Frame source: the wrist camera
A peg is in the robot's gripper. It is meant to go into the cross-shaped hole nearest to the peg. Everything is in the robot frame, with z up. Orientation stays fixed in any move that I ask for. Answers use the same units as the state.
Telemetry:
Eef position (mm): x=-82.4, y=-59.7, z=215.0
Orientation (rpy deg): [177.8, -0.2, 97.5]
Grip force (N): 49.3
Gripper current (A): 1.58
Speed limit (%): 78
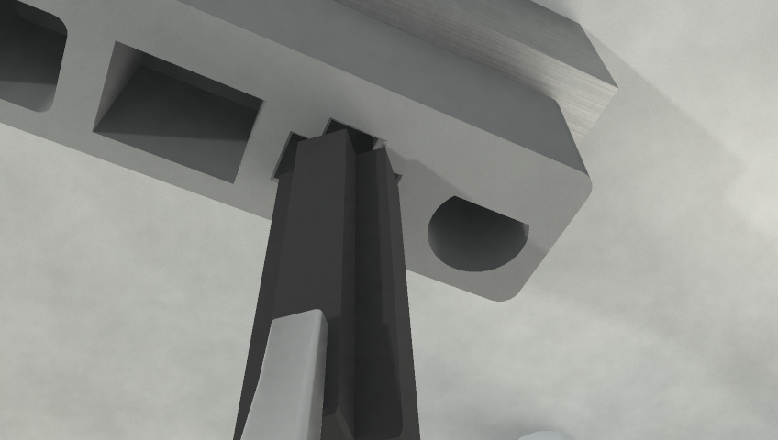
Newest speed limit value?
78%
